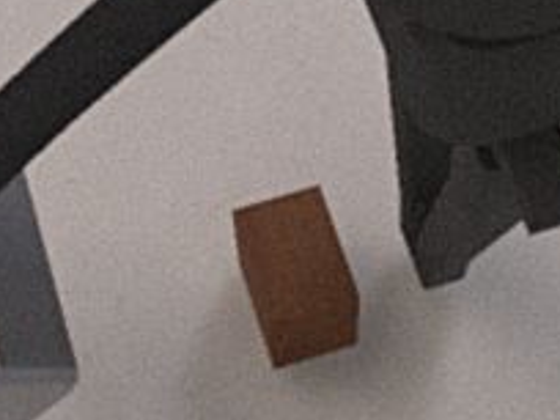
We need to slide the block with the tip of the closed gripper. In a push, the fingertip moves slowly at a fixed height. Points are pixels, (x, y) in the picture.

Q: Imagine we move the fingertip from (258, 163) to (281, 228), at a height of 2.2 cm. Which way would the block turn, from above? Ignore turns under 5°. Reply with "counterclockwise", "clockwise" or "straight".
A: straight
